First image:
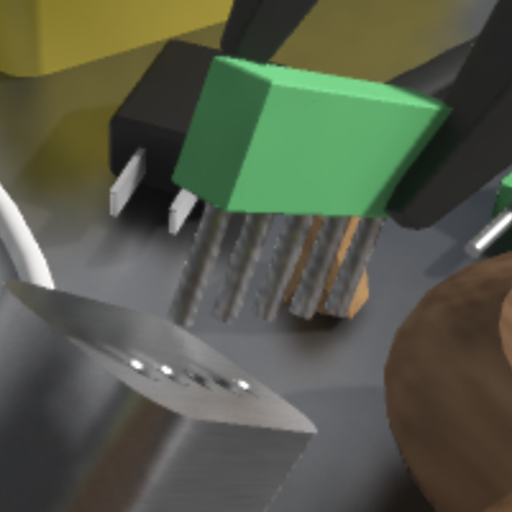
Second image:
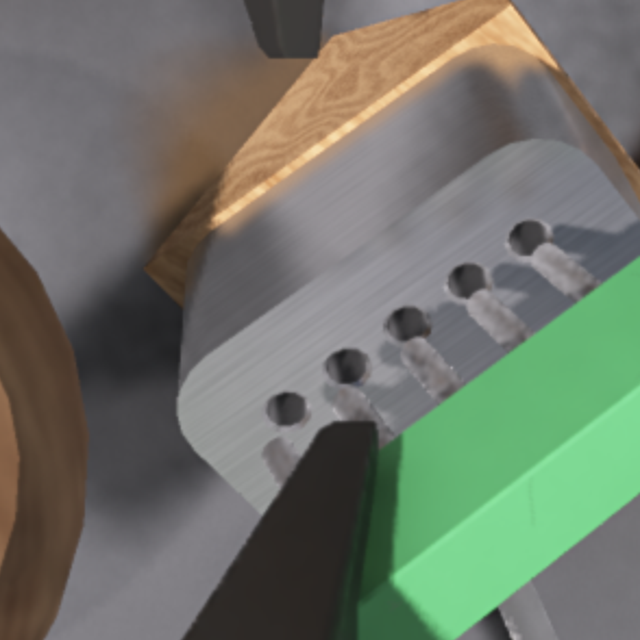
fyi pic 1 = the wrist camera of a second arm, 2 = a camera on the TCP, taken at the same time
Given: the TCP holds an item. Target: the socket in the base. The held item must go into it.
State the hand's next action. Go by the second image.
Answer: Swing the item's rear end 16° left and 3° to the far side, pivoting on its leading end. Roll it 8° counterclockwise, as seen from its rear end. Shift the item 4.3 mm to the far side. Then guide it straight in.
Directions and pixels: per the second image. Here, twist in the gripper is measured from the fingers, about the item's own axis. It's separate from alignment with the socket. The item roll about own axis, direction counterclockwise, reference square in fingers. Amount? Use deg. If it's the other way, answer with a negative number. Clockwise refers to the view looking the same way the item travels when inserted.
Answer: 29
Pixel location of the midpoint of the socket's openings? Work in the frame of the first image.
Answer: (199, 380)
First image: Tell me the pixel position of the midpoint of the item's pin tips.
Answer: (262, 315)
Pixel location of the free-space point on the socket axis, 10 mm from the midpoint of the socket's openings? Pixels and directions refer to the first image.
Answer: (238, 317)
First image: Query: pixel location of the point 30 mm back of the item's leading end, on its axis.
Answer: (347, 95)
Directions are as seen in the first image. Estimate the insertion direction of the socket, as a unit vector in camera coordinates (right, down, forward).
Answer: [-0.50, 0.85, 0.16]
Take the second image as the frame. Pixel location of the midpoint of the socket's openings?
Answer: (407, 326)
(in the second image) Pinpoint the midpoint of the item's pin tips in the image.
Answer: (415, 352)
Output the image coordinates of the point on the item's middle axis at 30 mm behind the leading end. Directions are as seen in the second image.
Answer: (547, 501)
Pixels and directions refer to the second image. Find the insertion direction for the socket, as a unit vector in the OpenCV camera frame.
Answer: [-0.21, -0.36, 0.91]
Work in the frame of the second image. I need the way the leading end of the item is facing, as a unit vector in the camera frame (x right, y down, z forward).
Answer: [-0.46, -0.25, 0.85]
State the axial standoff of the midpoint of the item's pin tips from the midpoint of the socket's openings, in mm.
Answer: 12.3 mm
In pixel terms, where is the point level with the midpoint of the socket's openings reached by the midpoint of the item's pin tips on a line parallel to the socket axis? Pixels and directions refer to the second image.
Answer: (403, 291)
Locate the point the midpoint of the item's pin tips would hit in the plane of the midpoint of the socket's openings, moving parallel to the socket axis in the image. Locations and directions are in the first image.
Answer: (213, 394)
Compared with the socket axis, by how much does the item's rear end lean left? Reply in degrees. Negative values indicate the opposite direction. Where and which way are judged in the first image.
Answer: 10
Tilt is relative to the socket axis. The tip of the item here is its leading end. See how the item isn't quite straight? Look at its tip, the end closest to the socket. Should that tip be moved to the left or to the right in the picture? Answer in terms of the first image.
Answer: Left
